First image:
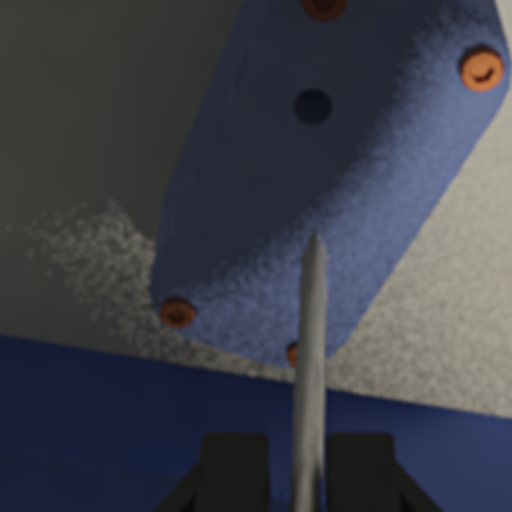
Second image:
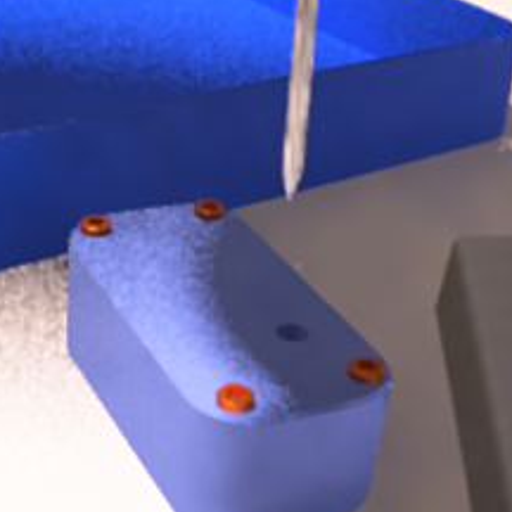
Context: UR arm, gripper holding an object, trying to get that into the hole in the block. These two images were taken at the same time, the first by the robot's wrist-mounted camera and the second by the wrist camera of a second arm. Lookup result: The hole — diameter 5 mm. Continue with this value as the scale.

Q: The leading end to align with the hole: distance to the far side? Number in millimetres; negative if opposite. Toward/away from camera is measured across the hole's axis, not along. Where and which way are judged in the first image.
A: -3
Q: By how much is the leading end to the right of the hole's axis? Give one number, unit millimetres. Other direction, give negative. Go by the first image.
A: 0
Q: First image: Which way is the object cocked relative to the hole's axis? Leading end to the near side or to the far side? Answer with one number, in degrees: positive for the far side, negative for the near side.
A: -3
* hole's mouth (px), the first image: (312, 107)
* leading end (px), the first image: (315, 230)
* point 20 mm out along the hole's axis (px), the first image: (313, 201)
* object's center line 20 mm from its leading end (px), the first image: (310, 359)
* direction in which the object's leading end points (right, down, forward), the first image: [0.04, -0.78, 0.62]
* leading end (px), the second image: (289, 199)
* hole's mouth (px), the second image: (292, 332)
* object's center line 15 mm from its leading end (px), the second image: (298, 98)
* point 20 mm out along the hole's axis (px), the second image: (309, 211)
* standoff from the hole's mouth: 21 mm
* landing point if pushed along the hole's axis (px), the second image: (273, 324)
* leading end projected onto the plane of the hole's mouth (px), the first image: (314, 131)
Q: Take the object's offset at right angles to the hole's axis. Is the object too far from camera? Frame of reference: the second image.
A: Yes
